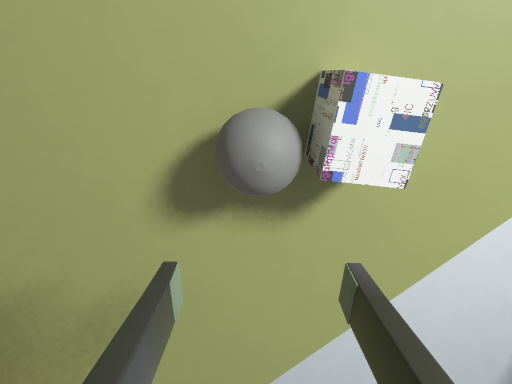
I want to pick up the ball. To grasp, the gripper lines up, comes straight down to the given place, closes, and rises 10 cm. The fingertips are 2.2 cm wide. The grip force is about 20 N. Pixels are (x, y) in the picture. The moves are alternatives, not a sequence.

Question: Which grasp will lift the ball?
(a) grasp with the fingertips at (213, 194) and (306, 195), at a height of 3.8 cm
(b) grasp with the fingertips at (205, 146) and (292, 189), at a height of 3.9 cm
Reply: (b)

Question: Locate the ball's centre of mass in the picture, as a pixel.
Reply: (258, 152)
